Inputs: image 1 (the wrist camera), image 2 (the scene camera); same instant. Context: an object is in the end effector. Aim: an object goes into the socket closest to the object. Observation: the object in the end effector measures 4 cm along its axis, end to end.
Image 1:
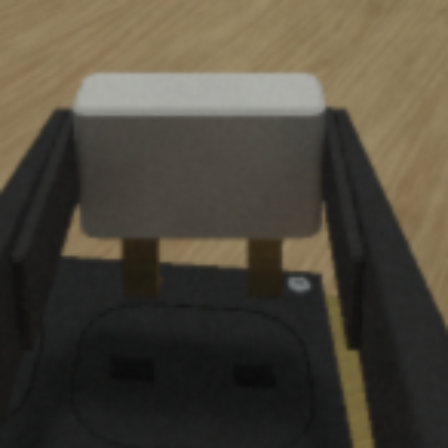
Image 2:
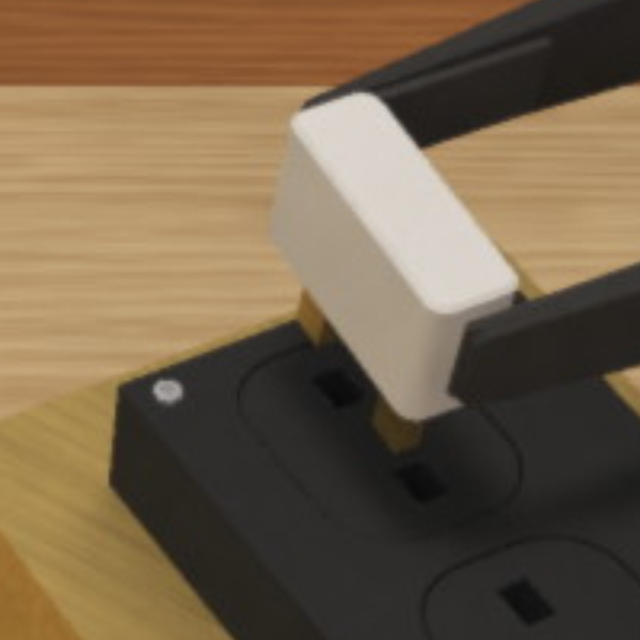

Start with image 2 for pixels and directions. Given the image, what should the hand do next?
Swing the object's tail end 3° left and 5° farther from the camera, pivoting on its bottom. Shift the object 5 mm right and 3 mm farther from the camera. Then slide it straight in.
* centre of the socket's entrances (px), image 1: (193, 371)
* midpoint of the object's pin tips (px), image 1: (203, 290)
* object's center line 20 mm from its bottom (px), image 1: (201, 195)
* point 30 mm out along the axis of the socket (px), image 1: (209, 230)
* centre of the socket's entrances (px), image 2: (379, 433)
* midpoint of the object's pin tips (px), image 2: (355, 382)
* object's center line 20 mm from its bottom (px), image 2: (378, 293)
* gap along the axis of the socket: 13 mm
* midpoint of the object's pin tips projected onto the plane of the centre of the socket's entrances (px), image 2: (345, 443)
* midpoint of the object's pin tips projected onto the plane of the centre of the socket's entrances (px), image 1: (196, 347)
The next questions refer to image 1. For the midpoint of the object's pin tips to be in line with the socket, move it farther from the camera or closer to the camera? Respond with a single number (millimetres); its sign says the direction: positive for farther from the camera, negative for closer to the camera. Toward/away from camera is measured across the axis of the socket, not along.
-6
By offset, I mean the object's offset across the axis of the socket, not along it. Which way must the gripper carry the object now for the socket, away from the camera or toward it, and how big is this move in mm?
Toward the camera, 6 mm.
